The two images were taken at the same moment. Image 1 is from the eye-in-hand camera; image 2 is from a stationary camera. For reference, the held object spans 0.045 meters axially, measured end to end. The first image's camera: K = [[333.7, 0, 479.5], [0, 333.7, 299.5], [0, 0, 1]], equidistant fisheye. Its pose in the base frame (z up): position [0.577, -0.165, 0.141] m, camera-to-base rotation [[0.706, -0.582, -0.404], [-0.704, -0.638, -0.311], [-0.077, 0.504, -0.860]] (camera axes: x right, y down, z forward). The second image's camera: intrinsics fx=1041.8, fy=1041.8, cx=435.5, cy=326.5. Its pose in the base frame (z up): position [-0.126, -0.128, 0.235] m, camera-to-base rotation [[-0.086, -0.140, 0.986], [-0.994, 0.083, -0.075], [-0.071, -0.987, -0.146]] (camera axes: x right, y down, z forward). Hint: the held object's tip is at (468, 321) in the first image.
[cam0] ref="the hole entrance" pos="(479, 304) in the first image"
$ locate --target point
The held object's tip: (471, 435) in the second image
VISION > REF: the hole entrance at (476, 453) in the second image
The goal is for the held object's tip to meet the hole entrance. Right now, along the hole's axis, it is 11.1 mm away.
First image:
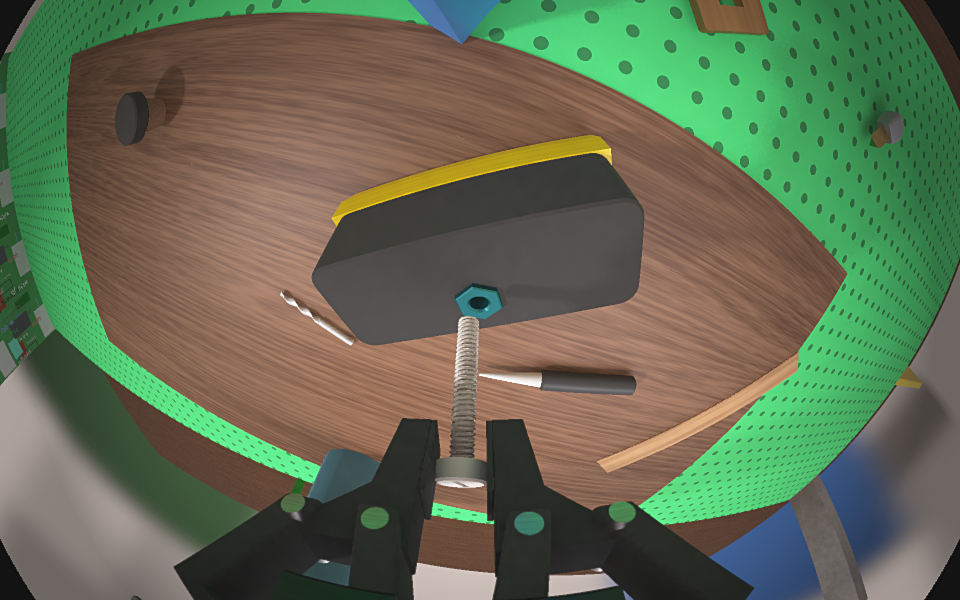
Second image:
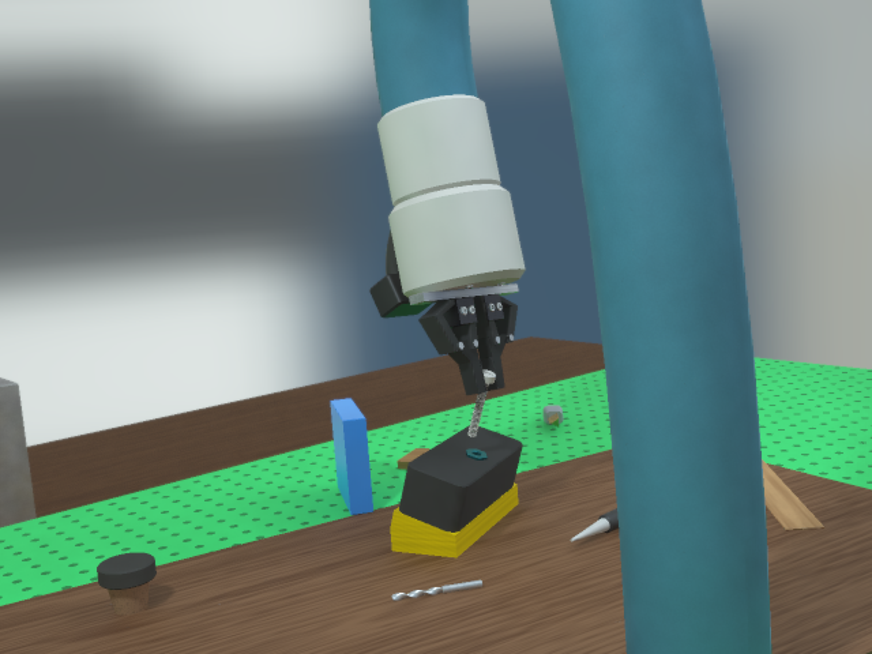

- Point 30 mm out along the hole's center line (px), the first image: (478, 389)
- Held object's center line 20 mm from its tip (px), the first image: (465, 385)
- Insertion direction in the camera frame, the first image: [0.00, -0.73, 0.68]
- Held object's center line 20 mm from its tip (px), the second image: (478, 407)
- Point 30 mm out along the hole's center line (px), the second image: (486, 410)
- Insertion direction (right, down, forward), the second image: [-0.20, 0.94, 0.27]
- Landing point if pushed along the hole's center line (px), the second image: (468, 450)
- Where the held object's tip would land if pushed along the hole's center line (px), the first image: (469, 293)

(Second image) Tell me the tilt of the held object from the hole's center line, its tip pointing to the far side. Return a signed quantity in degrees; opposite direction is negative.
+3

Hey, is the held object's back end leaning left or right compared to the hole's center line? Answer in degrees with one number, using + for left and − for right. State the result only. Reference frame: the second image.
-1

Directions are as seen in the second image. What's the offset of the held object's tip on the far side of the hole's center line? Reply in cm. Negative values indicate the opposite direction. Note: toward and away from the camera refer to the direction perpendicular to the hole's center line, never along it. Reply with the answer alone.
+0.05
